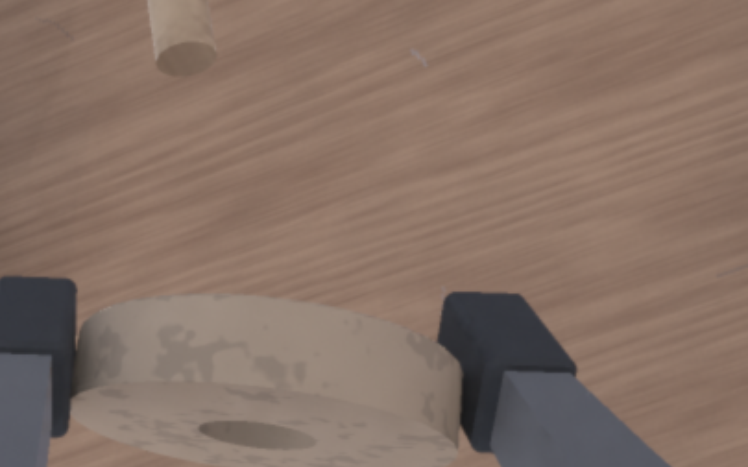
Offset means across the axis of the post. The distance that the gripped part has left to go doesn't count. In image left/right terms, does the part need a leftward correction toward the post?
Yes
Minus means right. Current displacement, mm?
-3 mm
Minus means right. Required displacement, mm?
3 mm
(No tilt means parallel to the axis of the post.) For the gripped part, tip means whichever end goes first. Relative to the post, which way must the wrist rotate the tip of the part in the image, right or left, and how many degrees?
Left, 15 degrees
